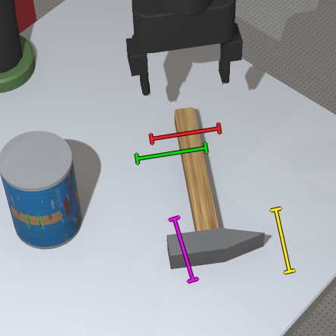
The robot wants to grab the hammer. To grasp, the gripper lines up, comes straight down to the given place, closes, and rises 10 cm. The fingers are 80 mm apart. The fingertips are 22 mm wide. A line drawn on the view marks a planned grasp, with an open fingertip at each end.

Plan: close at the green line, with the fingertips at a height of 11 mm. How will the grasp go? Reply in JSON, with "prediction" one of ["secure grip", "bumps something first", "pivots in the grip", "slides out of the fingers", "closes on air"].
{"prediction": "pivots in the grip"}
